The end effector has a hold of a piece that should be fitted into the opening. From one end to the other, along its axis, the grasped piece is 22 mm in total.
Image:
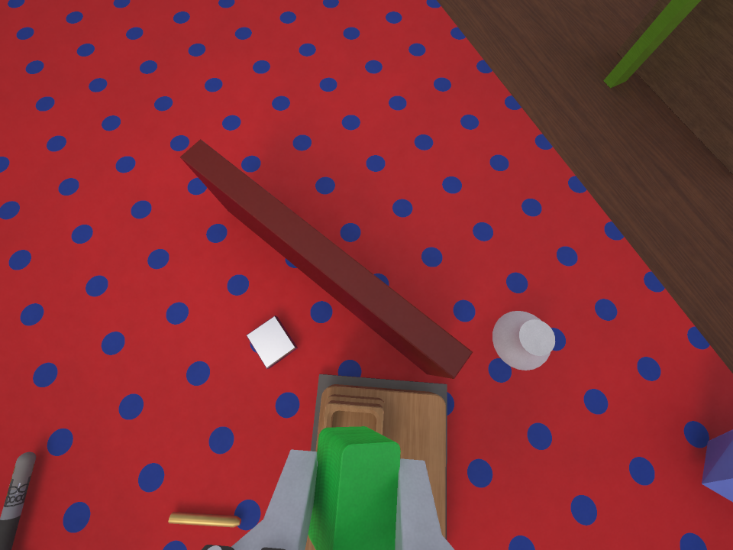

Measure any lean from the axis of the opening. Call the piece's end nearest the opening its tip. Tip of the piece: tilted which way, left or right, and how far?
27° to the left

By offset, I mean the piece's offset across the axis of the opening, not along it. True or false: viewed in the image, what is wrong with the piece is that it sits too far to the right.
False

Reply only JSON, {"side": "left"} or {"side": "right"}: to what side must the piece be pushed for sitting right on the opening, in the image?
{"side": "right"}

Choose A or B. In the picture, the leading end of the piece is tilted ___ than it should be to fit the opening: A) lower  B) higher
B

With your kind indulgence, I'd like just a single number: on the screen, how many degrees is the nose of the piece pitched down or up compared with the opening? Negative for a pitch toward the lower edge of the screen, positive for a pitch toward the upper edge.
+4°
